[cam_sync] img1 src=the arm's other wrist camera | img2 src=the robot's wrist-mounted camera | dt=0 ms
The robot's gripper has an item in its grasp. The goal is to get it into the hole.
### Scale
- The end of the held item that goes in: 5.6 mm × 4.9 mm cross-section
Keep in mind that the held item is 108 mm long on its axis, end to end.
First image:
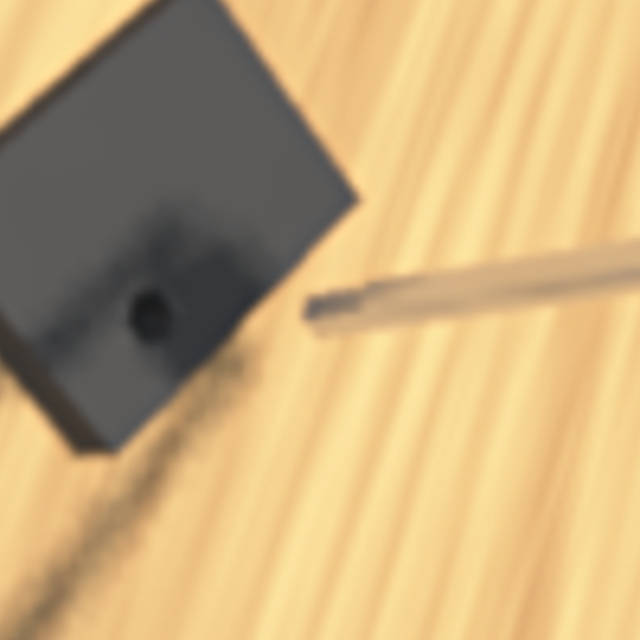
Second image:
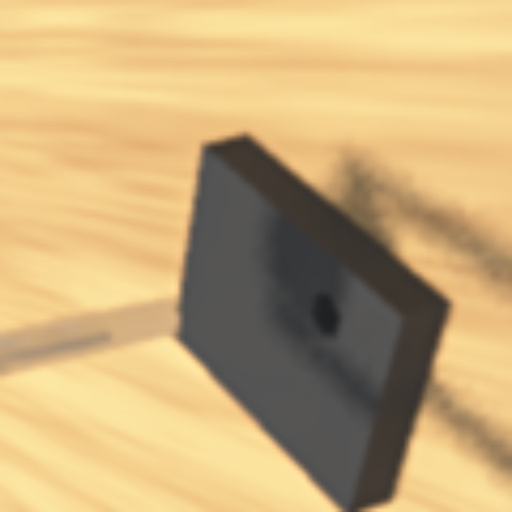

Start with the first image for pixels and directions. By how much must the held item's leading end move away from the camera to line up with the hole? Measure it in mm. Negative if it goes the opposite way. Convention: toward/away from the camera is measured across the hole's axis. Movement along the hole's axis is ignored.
-5.5

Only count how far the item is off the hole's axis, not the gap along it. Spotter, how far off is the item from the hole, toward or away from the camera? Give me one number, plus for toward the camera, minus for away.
-5.5 mm

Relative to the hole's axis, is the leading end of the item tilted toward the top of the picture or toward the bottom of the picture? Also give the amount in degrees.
down, 2.2°

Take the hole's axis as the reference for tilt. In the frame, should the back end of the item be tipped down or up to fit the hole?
down

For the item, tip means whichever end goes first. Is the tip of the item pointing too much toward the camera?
Yes

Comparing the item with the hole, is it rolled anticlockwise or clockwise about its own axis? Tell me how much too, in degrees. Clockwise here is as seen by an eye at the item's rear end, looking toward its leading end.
Unclear from this view: probably between 23.0° clockwise and 7.0° anticlockwise. I'd look again from closer, or from another side.

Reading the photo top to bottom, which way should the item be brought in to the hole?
Toward the top

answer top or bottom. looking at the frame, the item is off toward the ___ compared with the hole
bottom
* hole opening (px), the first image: (152, 316)
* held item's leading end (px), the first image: (318, 314)
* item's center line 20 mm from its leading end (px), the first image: (447, 294)
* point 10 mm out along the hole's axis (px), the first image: (206, 310)
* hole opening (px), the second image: (323, 315)
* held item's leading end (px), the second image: (170, 314)
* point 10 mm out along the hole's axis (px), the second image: (260, 334)
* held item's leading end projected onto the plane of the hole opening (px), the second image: (314, 273)
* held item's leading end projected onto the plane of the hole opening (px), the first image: (195, 326)
